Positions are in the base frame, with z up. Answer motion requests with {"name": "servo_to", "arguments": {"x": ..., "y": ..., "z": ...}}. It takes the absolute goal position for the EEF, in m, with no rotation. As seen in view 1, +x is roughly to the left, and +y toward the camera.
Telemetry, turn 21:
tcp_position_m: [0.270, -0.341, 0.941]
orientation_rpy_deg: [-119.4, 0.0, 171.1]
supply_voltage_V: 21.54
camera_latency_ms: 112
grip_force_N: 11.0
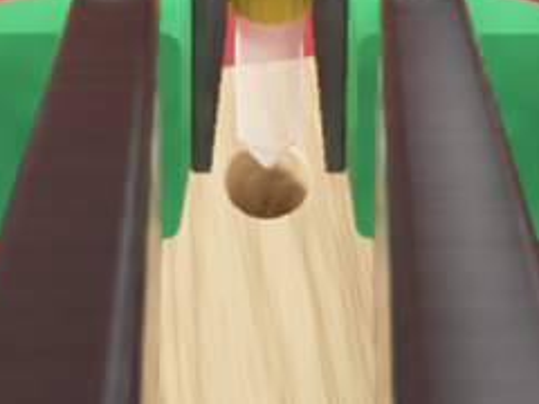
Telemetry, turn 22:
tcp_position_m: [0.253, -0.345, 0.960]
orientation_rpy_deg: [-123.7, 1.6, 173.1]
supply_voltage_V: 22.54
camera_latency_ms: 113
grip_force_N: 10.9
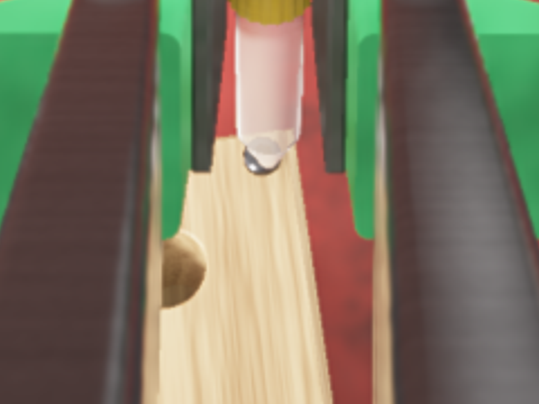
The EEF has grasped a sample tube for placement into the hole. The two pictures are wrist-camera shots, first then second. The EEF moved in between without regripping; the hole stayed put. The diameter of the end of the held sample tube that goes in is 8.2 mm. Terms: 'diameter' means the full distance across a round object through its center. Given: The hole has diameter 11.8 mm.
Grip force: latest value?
10.9 N
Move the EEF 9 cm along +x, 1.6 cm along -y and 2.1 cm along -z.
{"name": "servo_to", "arguments": {"x": 0.343, "y": -0.361, "z": 0.939}}
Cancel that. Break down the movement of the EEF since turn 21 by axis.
[-0.017, -0.004, 0.019]
